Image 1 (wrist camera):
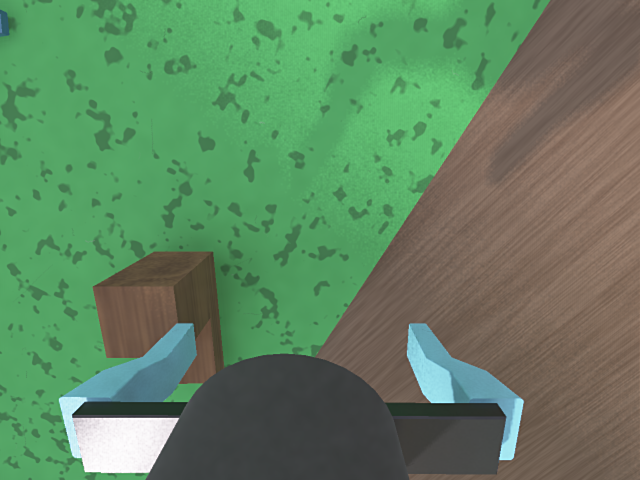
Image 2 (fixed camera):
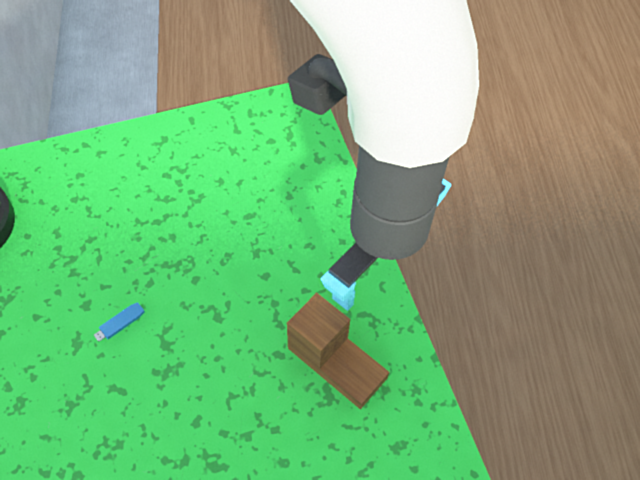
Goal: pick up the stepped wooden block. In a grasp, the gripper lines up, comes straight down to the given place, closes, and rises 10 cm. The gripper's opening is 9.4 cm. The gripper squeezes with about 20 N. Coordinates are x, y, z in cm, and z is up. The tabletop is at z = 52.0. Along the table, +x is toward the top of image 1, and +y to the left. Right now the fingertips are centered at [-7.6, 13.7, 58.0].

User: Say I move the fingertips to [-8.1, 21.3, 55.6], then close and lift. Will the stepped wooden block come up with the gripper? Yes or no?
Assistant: Yes

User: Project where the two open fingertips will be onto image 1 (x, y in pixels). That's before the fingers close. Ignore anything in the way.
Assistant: [68, 321] and [248, 321]
